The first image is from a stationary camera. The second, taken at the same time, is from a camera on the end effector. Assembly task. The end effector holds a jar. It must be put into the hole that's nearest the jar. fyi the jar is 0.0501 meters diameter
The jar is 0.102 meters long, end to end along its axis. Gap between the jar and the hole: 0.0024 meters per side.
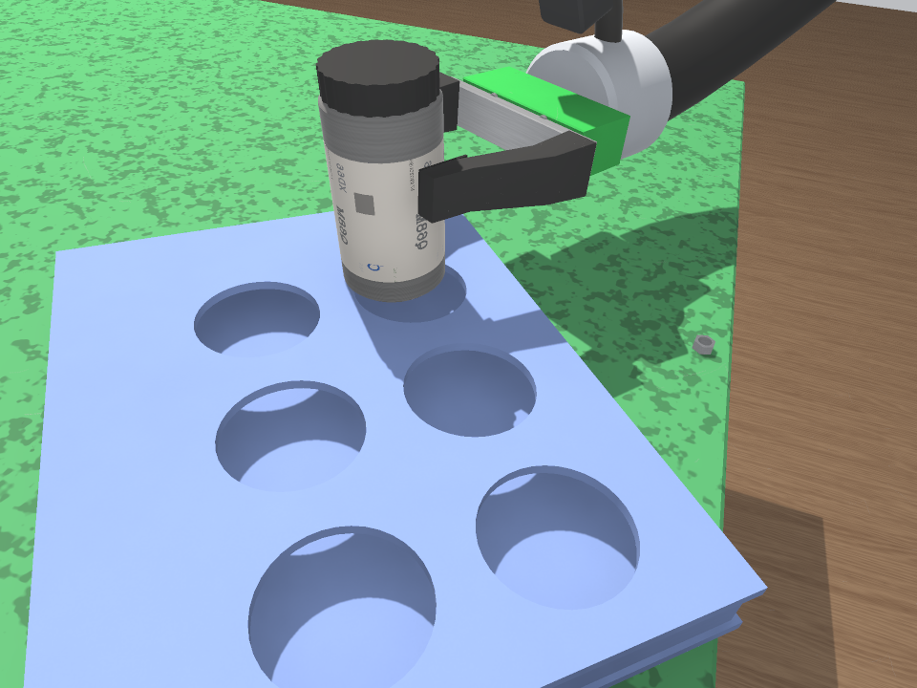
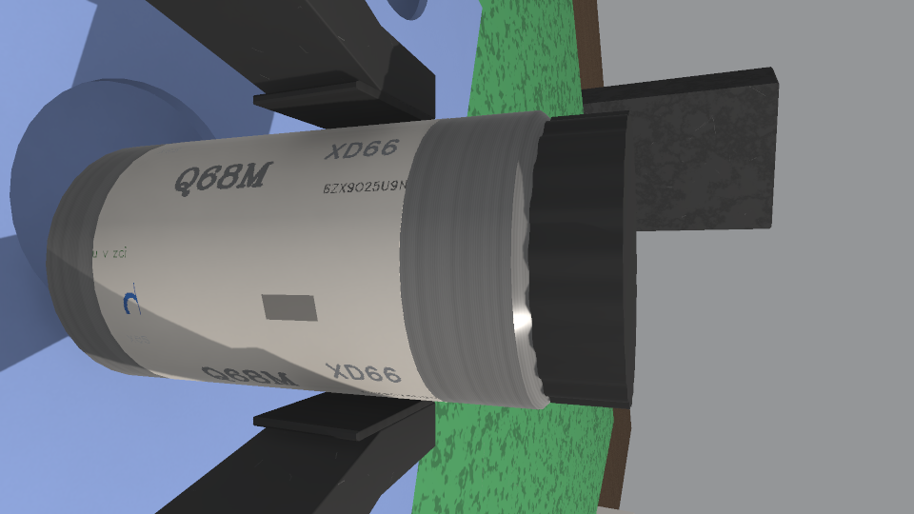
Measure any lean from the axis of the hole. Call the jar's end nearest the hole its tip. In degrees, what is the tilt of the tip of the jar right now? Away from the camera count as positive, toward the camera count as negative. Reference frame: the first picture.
+3°
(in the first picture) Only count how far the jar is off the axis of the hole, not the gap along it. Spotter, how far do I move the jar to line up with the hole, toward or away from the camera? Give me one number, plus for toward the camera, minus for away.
+9.8 mm
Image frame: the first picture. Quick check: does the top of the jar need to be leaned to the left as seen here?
No.
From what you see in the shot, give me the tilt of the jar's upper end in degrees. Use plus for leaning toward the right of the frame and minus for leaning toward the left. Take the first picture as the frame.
-3°
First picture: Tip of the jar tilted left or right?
Right
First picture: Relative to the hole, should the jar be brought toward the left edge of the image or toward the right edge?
It should be brought toward the right edge.
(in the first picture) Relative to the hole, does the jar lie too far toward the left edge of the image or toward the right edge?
It lies too far toward the left edge.
